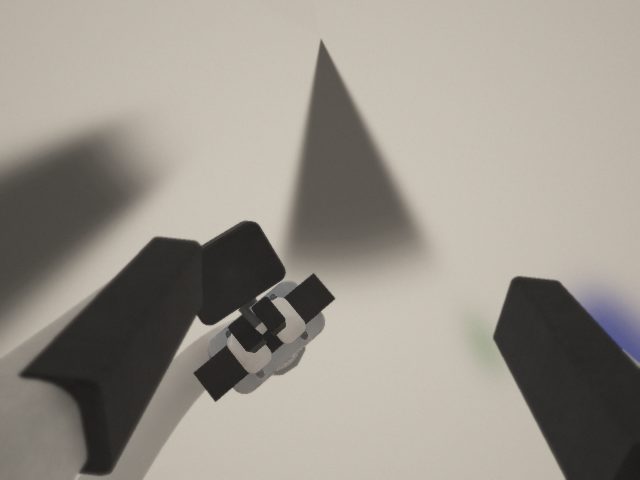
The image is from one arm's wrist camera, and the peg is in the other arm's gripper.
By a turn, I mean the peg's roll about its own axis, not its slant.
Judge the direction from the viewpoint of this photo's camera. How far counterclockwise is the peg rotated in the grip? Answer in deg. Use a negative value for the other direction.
4

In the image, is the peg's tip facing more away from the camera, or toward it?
toward

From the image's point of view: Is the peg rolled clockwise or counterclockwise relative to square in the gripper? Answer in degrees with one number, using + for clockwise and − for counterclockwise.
-4
